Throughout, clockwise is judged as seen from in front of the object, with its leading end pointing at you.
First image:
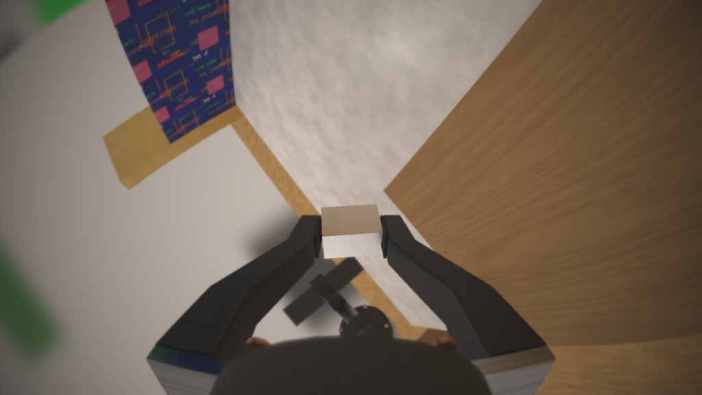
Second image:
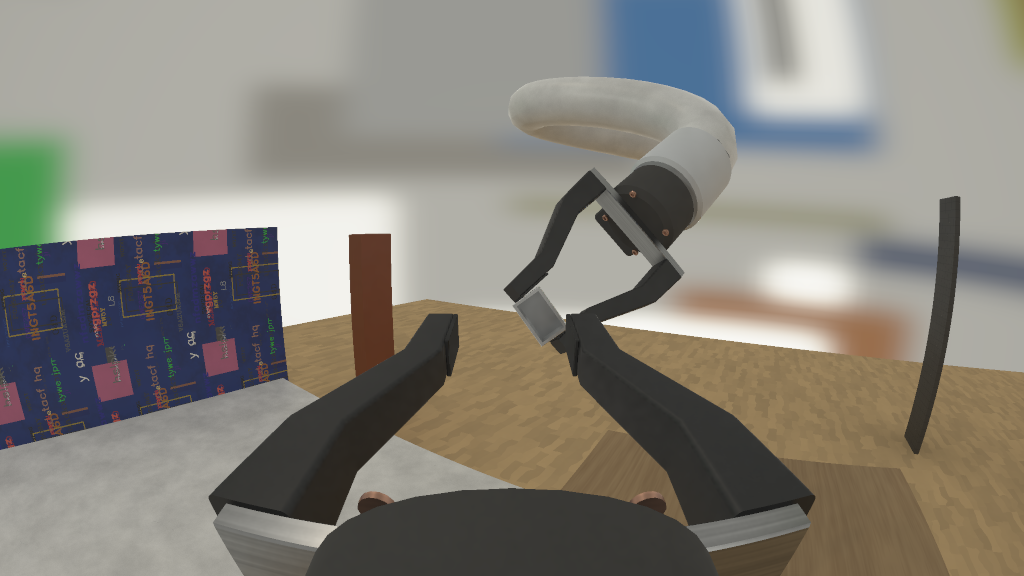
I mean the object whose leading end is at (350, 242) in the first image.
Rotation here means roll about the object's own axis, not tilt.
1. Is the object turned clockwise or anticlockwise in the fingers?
Clockwise
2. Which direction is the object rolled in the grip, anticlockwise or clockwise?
Clockwise
